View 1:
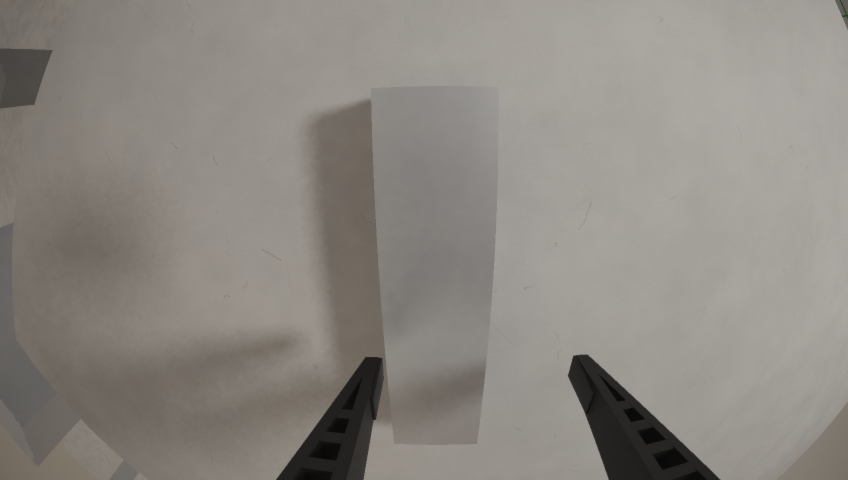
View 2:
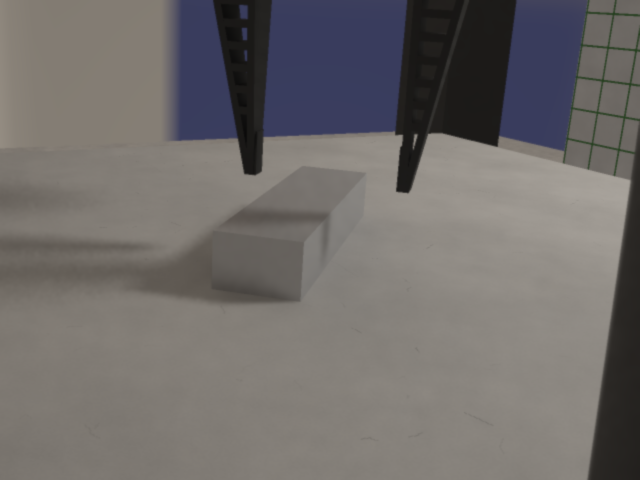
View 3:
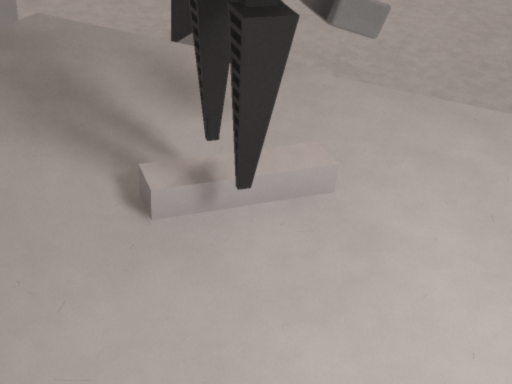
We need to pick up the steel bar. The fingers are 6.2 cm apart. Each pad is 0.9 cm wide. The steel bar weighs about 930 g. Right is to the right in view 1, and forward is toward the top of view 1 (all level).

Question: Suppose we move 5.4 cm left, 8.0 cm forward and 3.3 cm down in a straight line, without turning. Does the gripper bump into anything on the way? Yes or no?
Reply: Yes
